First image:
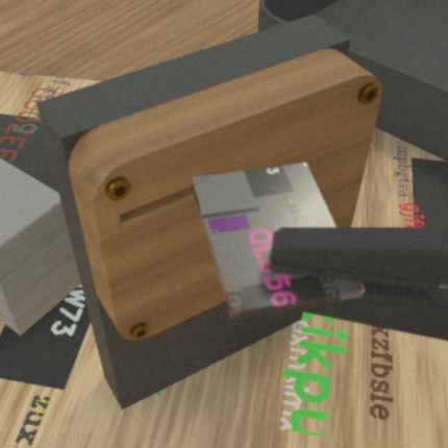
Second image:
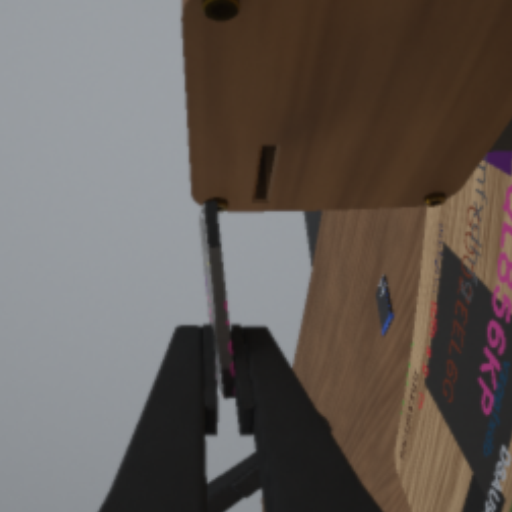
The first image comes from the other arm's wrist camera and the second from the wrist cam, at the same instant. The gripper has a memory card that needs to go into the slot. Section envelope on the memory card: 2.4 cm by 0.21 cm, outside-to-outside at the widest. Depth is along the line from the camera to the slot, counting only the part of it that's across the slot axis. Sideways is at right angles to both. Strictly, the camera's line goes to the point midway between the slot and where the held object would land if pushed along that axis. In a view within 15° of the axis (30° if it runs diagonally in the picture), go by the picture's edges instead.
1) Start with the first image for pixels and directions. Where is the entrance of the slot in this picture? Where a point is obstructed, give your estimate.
(172, 200)

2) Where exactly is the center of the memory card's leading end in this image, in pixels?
(248, 173)

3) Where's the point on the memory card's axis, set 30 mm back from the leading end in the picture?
(295, 295)

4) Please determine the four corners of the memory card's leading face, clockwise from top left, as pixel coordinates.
(191, 177), (305, 161), (304, 169), (190, 184)

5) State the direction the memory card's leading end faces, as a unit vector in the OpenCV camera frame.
[-0.22, -0.78, 0.58]

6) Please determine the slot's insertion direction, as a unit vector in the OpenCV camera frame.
[-0.49, -0.63, 0.60]

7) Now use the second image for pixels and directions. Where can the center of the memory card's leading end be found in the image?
(206, 209)

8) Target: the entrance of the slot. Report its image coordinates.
(264, 176)

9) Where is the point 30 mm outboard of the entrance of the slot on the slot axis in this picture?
(270, 321)

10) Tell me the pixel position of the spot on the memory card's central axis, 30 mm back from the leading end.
(223, 376)

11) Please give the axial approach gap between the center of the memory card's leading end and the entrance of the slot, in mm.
12.2 mm

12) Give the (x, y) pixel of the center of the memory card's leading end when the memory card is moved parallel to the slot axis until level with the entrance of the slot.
(206, 149)

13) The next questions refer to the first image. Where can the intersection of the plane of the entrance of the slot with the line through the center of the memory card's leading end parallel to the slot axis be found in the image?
(217, 141)

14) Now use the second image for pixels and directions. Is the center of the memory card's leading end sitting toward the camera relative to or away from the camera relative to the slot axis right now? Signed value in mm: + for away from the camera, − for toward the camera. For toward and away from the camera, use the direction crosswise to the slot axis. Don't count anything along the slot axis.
-12.0

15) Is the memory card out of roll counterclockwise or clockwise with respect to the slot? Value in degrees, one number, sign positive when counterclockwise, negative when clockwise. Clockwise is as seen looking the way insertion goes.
-2

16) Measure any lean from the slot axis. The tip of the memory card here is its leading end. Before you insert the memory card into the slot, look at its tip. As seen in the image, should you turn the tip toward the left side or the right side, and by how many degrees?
The right side, 5 degrees

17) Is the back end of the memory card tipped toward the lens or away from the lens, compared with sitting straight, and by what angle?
Away from the lens, 17°

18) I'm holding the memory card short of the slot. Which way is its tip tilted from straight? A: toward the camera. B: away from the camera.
A
